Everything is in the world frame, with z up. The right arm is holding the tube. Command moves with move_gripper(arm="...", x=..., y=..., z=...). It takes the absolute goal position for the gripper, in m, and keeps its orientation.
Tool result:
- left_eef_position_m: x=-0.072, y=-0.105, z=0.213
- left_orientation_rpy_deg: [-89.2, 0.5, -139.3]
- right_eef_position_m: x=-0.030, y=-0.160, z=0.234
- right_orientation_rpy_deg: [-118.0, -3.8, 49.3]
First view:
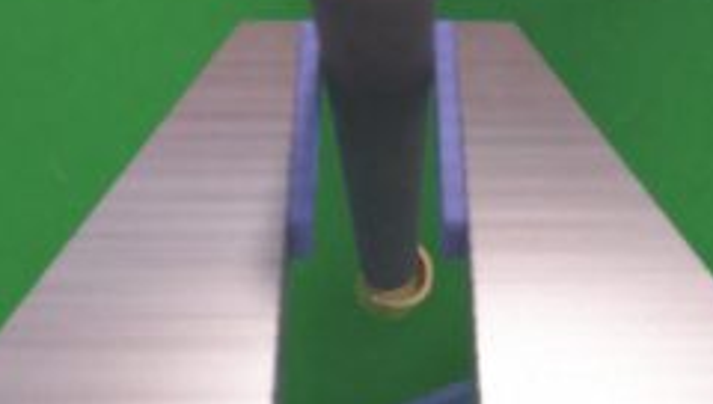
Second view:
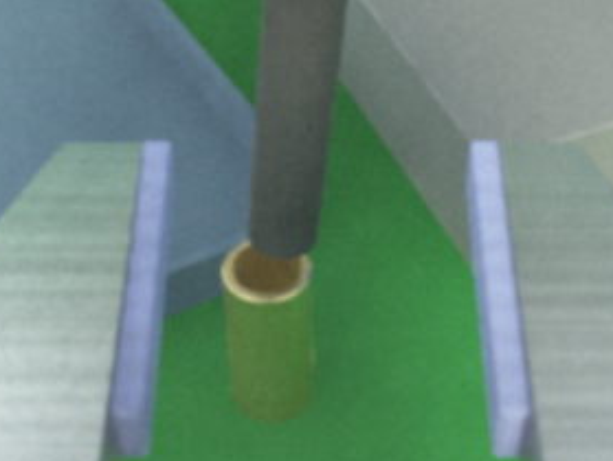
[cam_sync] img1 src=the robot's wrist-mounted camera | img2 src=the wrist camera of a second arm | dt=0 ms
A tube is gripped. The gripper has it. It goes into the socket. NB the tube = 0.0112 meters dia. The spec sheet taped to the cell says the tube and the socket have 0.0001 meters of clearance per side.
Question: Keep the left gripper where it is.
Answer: move_gripper(arm="left", x=-0.072, y=-0.105, z=0.213)

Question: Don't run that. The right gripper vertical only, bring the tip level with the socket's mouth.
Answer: move_gripper(arm="right", x=-0.030, y=-0.160, z=0.225)
